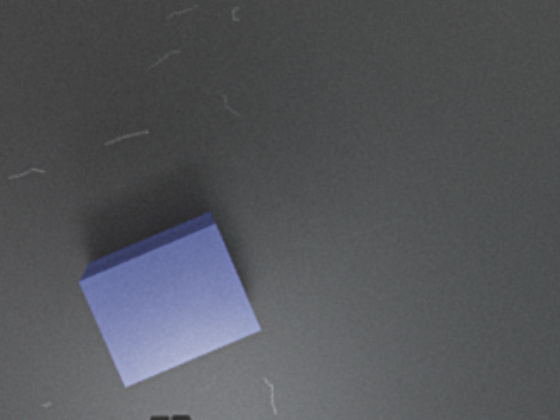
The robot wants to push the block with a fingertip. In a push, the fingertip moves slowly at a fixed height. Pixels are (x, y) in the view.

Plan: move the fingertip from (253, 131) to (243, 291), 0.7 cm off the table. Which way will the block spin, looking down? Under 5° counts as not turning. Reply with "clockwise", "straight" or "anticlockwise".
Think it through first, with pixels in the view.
In the view, it goes mostly down.
The center of mass is at (169, 294).
The push's line passes right of the center of mass.
Pushing down, right of the center of mass, turns it clockwise.
Answer: clockwise
